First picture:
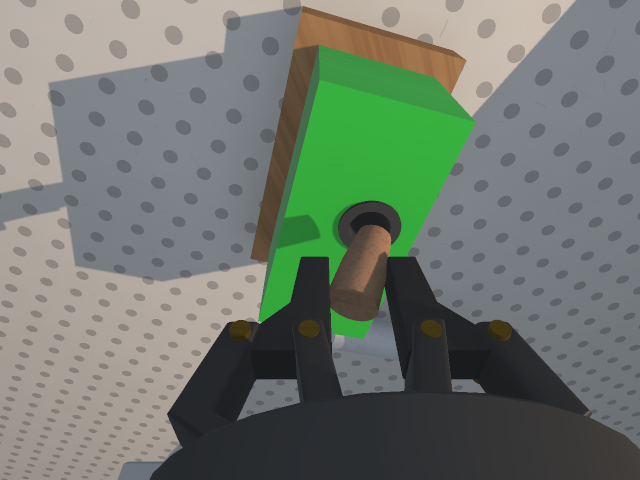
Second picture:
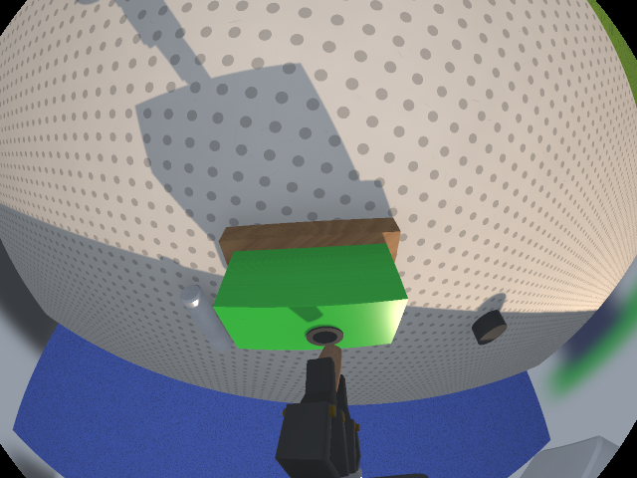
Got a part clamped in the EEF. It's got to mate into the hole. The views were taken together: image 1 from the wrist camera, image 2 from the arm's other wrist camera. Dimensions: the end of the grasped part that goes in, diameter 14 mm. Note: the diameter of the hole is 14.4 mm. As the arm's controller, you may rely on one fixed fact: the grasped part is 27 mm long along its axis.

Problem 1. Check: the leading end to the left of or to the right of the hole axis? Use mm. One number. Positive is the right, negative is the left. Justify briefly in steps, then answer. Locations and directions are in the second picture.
Leading end at [332, 351], hole at [325, 337]
Gap along the axis ≈ 9.6 mm
Pushed straight in, it lands at [331, 336]
Its miss has a component of 6.7 px to the right
Scale that way ≈ 1.73 px/mm
Offset = 6.7 / 1.73 = 3.9 mm
Final answer: 3.9
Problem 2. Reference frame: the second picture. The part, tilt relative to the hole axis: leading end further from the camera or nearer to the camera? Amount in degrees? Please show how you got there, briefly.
Leading end at [332, 351]
10 mm back along its center line: [328, 364]
If it were straight, that would be at [333, 367]
The difference has a component of 2.0 px nearer to the camera
At about 0.71 px/mm, that's 2.0 / 0.71 = 2.8 mm
Its tail end leans asin(2.8 / 10) = 16° that way, so its leading end points further from the camera
Final answer: 16° further
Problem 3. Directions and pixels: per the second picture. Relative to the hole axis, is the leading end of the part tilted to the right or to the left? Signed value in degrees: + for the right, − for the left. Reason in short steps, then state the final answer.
Leading end at [332, 351]
10 mm back along its center line: [328, 364]
If it were straight, that would be at [333, 367]
The difference has a component of 4.5 px to the left
At about 1.91 px/mm, that's 4.5 / 1.91 = 2.4 mm
Its tail end leans asin(2.4 / 10) = 14° that way, so its leading end points to the right
Final answer: 14
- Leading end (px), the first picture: [374, 237]
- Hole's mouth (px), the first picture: [369, 229]
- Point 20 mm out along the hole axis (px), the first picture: [377, 268]
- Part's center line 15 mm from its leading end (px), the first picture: [362, 272]
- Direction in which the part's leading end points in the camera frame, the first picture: [0.33, -0.67, 0.66]
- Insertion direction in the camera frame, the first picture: [0.00, -0.58, 0.81]
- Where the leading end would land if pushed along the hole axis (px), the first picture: [371, 219]
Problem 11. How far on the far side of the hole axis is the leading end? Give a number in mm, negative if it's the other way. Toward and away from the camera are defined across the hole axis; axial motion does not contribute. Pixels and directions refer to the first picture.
-3.8
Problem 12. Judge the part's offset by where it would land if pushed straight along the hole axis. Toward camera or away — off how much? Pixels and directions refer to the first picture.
3.8 mm toward the camera.
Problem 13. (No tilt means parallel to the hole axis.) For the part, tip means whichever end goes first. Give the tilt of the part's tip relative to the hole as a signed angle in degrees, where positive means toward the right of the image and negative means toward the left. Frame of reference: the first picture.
+21°
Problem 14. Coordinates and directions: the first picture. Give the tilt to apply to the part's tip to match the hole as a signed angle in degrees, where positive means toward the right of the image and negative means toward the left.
-21°
